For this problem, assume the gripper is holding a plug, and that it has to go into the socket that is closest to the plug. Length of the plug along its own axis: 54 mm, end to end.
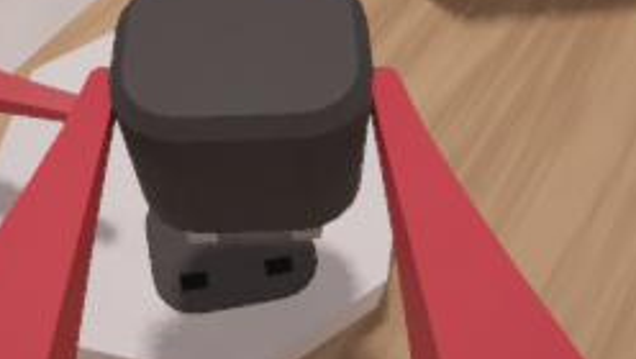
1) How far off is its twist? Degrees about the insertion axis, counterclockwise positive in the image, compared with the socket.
-11

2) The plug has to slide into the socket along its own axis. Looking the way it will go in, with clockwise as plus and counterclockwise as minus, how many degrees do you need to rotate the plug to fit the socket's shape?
-11°

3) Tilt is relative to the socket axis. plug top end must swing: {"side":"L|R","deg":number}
{"side":"R","deg":3}

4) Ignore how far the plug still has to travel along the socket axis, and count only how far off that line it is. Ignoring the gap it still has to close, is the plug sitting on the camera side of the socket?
Yes

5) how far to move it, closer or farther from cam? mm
farther, 5.2 mm

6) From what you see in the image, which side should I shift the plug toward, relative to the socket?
The left

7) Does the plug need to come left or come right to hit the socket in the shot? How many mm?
Left, 6.4 mm

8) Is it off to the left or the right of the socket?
right
